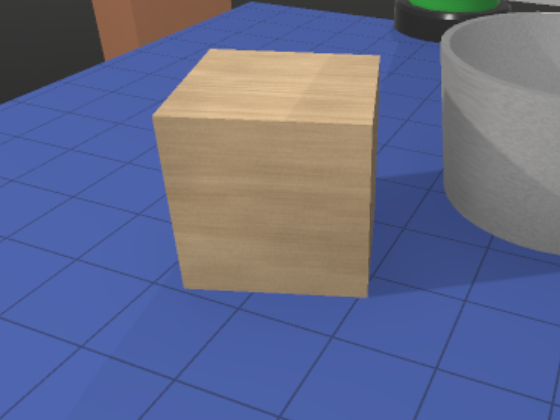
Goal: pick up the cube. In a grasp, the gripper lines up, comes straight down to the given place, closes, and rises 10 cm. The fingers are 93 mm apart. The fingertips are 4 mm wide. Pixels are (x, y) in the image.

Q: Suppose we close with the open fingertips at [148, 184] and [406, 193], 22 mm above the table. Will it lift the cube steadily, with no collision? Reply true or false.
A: true
